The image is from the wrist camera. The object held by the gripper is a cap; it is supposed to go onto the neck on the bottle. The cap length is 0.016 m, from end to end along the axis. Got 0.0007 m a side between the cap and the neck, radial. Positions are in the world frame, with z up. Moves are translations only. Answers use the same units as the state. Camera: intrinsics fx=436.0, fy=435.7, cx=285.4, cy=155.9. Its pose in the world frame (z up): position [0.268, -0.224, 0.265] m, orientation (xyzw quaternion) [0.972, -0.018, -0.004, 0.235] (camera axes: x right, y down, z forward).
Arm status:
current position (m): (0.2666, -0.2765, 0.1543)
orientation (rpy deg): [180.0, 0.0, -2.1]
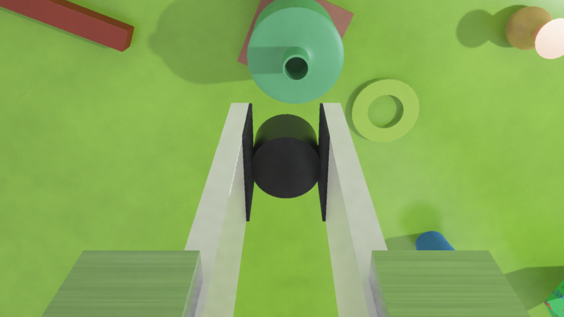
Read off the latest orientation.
[180.0, 0.0, -2.1]
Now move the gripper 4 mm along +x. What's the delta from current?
(0.0040, 0.0000, 0.0000)
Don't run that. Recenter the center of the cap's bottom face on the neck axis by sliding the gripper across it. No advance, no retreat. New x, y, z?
(0.2713, -0.2773, 0.1543)
